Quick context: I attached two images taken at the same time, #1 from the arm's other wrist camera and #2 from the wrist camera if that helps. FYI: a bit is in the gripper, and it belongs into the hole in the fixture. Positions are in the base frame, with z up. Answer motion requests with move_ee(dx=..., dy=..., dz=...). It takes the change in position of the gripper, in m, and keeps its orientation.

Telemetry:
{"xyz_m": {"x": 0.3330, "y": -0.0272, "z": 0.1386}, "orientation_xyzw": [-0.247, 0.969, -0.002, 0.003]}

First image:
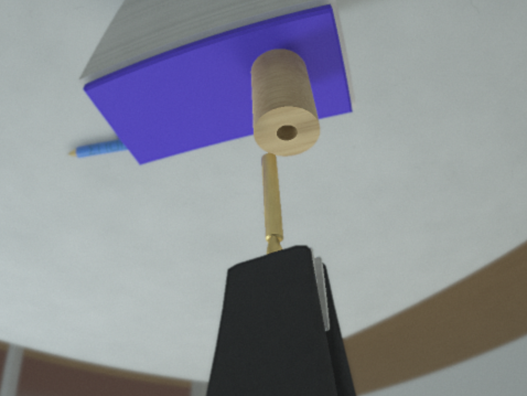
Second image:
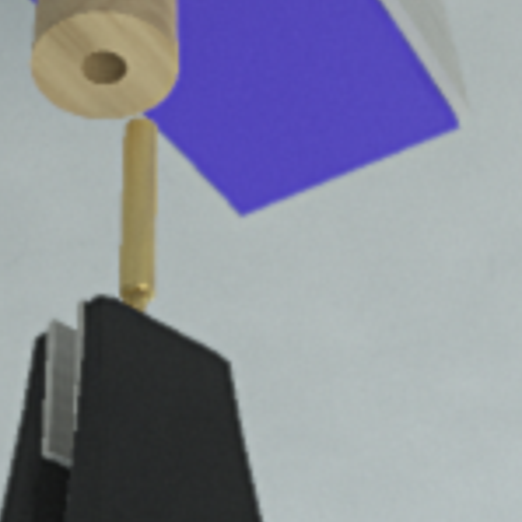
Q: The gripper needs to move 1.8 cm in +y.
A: move_ee(dx=0.0000, dy=0.0180, dz=0.0000)
